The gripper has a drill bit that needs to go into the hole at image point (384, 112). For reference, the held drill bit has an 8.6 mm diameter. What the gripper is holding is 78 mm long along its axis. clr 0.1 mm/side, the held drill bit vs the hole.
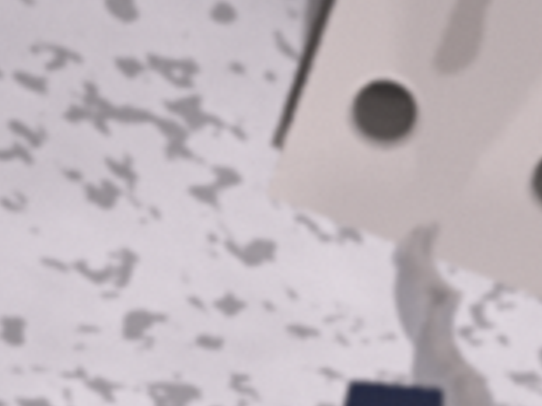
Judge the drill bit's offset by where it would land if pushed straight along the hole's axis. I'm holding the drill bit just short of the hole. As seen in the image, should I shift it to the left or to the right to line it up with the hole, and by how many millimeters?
To the left, 6.4 mm

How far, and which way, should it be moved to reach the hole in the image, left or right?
6.4 mm left

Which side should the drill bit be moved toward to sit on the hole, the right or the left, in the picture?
left

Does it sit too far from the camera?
Yes.

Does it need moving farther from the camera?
No.

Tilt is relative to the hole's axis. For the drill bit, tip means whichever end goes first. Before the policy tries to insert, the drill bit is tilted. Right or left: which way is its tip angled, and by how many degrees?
Left, 8 degrees

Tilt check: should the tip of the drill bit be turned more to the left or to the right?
right

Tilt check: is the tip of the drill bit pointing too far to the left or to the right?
left
